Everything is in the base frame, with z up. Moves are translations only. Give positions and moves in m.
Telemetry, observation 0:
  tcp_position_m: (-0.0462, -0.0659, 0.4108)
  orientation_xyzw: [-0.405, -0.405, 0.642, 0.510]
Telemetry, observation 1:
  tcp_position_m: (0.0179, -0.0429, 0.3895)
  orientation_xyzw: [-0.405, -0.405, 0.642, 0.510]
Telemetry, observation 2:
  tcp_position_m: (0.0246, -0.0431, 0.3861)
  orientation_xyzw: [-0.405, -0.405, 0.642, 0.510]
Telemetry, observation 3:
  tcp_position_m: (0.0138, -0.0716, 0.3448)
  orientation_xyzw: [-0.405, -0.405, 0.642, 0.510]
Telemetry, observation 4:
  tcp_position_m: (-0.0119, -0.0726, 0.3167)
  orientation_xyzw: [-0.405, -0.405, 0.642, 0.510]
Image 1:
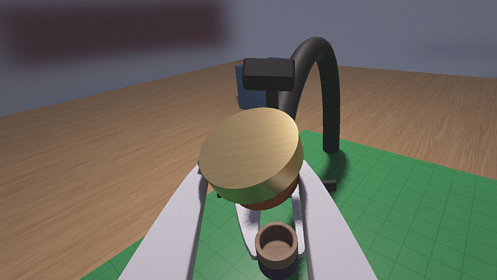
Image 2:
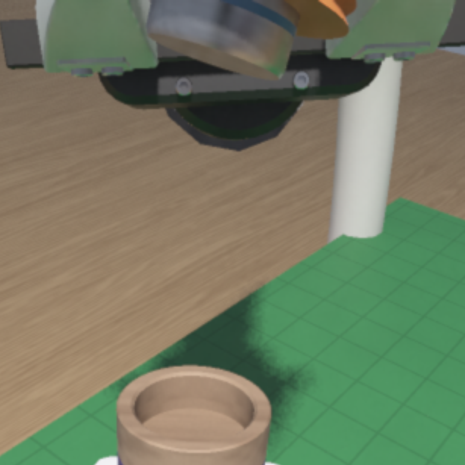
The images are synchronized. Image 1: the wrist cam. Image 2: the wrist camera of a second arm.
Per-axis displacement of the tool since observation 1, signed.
(-0.0298, -0.0297, -0.0728)
